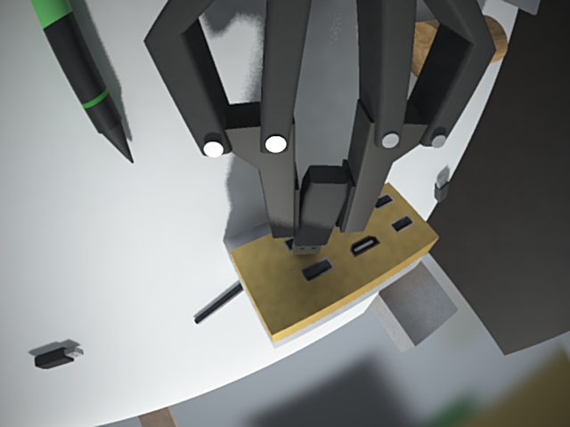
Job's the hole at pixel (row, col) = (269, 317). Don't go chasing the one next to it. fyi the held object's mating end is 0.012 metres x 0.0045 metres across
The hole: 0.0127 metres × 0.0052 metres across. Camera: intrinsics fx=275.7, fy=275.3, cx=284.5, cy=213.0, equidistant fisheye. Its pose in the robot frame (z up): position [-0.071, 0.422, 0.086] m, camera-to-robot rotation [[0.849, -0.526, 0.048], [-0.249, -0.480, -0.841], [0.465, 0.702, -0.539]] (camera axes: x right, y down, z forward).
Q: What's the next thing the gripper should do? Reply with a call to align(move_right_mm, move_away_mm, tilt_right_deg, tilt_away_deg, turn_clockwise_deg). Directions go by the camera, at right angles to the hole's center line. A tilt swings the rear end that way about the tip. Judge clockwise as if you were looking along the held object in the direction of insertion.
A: align(7.0, -7.8, -5, 0, -24)
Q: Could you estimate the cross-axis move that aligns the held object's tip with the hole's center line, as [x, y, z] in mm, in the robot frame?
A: [0.4, -0.1, 10.5]
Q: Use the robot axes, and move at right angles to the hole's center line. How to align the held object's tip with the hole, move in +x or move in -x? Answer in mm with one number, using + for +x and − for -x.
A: 0
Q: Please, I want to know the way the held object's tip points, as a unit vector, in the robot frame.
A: [-0.34, -0.94, -0.06]
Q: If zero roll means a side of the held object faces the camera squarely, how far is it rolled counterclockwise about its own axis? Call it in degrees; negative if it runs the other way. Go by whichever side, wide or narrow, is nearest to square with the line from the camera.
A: +21
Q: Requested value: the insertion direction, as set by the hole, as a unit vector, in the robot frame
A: [-0.28, -0.96, 0.00]
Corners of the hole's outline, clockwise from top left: [302, 270], [326, 258], [332, 267], [308, 279]
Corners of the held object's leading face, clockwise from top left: [292, 246], [317, 245], [318, 254], [292, 254]
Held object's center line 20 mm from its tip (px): [312, 226]
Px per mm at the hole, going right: 2.2
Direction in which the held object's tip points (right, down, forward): [-0.08, 0.59, 0.80]
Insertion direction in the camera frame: [0.00, 0.61, 0.79]
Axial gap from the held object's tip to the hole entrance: 2 mm
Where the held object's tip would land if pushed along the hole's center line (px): [305, 251]
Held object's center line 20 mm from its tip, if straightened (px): [308, 225]
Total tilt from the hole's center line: 5 degrees
